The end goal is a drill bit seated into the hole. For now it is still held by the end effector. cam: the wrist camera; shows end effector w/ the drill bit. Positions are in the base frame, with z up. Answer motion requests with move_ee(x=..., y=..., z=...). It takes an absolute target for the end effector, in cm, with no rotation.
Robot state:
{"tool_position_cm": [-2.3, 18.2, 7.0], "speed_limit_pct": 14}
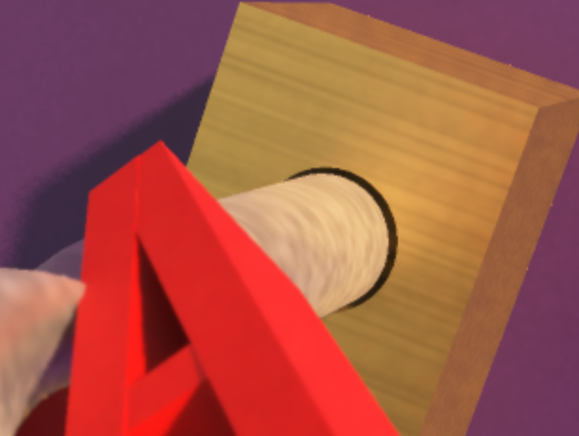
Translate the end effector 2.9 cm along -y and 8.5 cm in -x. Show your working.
Now at [-2.3, 18.2, 7.0]
Move by [-8.5, -2.9, 0.0]
x: -2.3 - 8.5 = -10.8
y: 18.2 - 2.9 = 15.3
z: 7.0 + 0.0 = 7.0
So: move_ee(x=-10.8, y=15.3, z=7.0)

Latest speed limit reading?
14%
